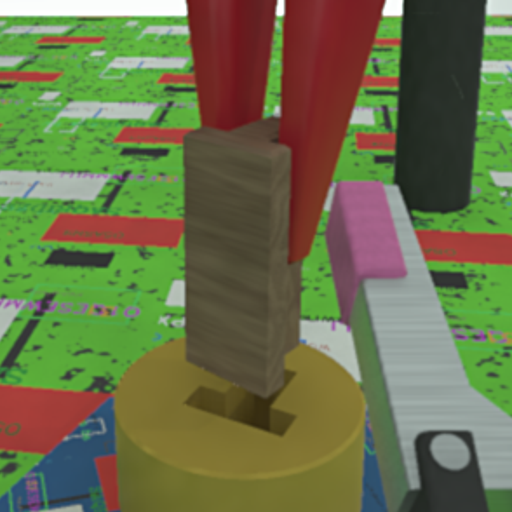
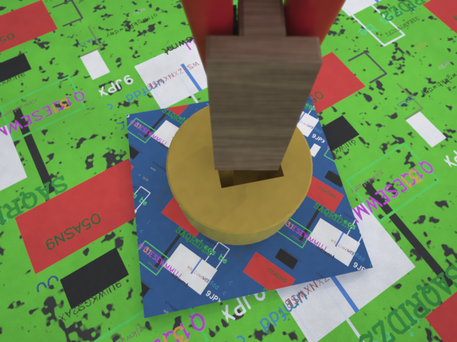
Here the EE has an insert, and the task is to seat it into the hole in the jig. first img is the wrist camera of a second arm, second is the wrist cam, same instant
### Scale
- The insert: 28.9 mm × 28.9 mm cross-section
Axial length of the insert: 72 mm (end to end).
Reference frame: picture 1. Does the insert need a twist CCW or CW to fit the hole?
It needs a 12° twist CCW.
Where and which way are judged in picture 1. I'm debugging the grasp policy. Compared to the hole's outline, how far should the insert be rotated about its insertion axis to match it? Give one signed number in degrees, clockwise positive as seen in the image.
-12°
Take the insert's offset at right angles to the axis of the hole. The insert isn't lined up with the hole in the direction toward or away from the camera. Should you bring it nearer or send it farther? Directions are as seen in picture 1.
Nearer
